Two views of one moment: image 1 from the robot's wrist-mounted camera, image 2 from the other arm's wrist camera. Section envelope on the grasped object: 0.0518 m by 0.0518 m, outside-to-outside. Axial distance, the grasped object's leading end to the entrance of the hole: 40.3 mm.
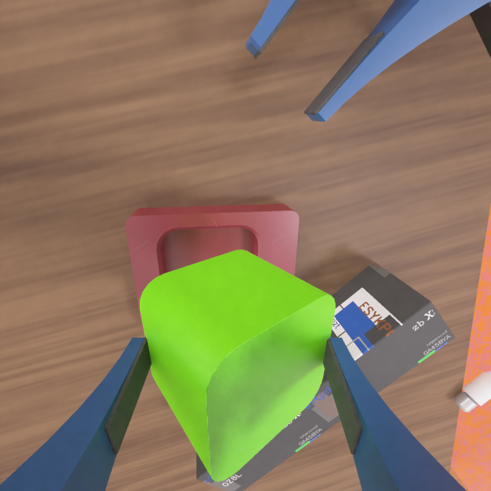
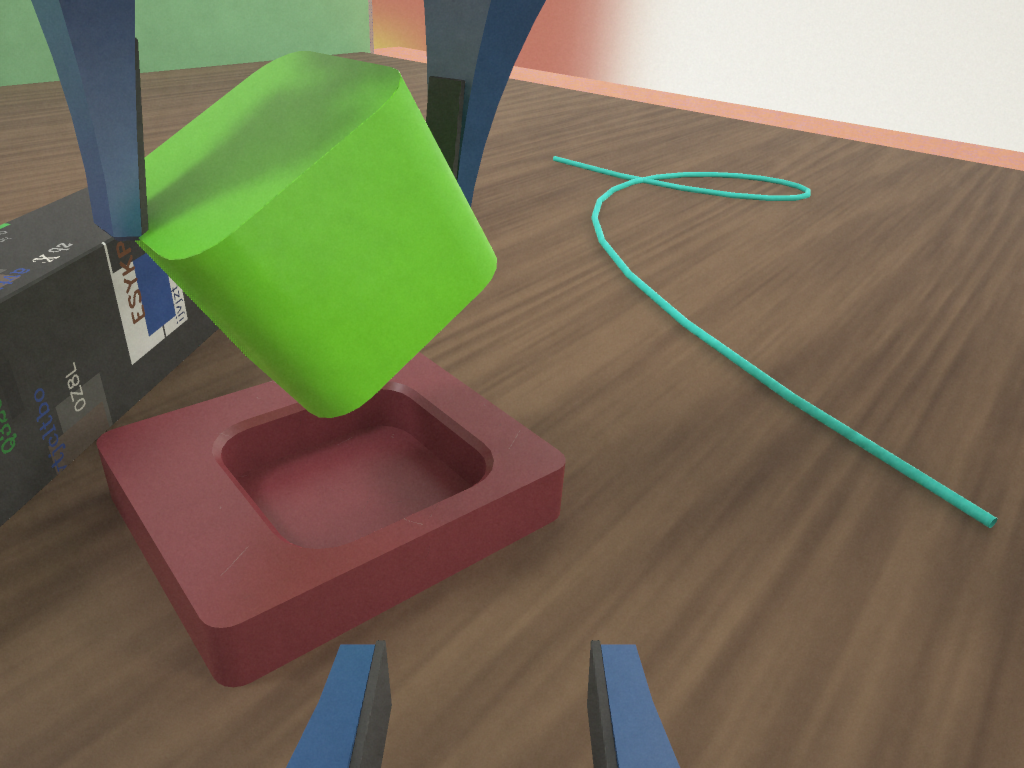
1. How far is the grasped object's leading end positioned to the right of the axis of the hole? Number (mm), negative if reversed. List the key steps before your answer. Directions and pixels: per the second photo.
Leading end at (363, 302), hole at (353, 451)
Gap along the axis ≈ 40.3 mm
Pushed straight in, it lands at (371, 449)
Its miss has a component of 17.7 px to the right
Scale that way ≈ 4.08 px/mm
Offset = 17.7 / 4.08 = 4.3 mm
=> 4.3
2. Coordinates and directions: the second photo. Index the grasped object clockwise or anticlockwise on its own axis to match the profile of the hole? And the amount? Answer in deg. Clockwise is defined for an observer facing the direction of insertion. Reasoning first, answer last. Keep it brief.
Across its leading end, its midline runs from (276, 382) to (444, 228)
Matched to the hole, that would run from (275, 382) to (445, 228)
So it's rolled about 1° anticlockwise
=> 1° clockwise
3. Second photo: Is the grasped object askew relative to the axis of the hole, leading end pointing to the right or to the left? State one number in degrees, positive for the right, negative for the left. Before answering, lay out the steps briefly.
Leading end at (363, 302)
30 mm back along its center line: (285, 197)
If it were straight, that would be at (356, 167)
The difference has a component of 71.5 px to the left
At about 5.15 px/mm, that's 71.5 / 5.15 = 13.9 mm
Its rear end leans asin(13.9 / 30) = 28° that way, so its leading end points to the right
=> 28
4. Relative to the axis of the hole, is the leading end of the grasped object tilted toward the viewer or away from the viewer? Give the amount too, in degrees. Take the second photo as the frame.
13° away
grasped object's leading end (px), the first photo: (206, 314)
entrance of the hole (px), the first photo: (211, 274)
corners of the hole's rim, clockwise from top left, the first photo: (157, 231), (259, 227), (257, 309), (168, 317)
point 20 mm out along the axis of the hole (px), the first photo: (213, 292)
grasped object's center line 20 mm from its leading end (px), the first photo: (234, 341)
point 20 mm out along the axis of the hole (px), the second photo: (348, 382)
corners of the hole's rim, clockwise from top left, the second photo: (205, 436), (389, 376), (504, 466), (303, 557)
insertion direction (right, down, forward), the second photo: [-0.05, 0.86, 0.51]
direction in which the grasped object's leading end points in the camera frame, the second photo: [0.37, 0.61, 0.70]
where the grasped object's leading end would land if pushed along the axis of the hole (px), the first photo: (204, 271)
